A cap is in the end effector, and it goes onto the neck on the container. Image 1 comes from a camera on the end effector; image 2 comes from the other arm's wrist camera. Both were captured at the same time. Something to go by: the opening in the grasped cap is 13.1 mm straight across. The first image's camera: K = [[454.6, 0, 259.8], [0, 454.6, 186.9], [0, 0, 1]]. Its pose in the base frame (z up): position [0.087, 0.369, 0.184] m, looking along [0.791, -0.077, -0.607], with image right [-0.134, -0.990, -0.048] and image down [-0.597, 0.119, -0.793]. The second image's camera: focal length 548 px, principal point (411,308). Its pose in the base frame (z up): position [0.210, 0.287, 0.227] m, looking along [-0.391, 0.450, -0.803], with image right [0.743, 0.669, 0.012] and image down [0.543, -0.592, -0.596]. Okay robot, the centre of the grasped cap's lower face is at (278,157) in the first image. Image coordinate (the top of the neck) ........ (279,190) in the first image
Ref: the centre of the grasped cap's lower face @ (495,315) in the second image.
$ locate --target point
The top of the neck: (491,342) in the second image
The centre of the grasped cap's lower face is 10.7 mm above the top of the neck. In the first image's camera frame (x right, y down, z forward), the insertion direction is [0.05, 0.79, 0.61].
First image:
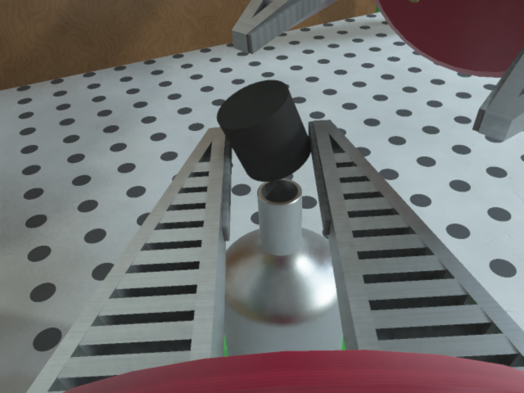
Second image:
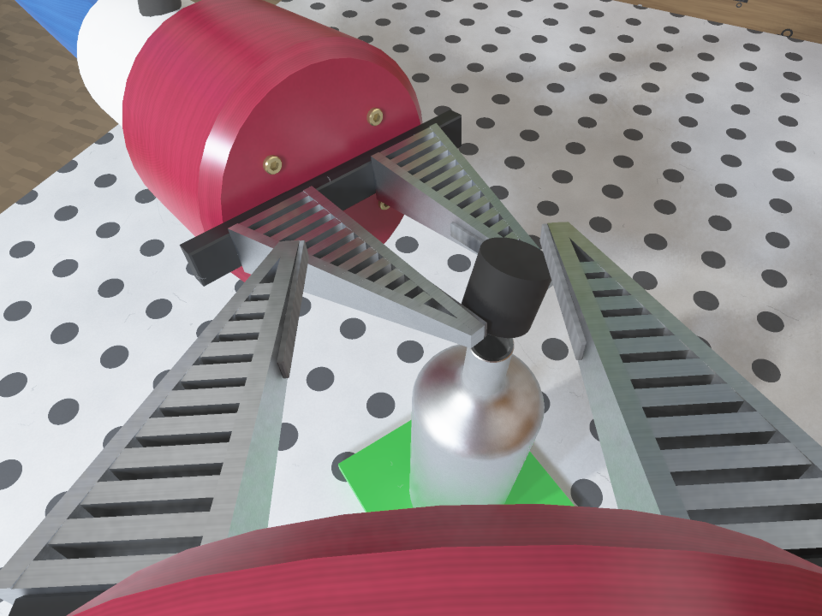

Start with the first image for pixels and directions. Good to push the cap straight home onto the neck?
Not yet. Swing the cap's tail end 19° to the right and 5° away from the viewer, pivoting on its lower end. Move the cap 0.07 cm away from the viewer. Then guide it straight on.
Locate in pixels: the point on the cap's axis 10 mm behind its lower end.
(262,124)
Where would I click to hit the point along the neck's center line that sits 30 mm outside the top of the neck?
(276,78)
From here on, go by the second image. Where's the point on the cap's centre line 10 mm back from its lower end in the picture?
(509,279)
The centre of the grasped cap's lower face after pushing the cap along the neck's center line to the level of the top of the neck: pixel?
(489,340)
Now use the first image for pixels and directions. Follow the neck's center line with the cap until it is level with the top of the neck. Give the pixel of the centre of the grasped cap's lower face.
(279,192)
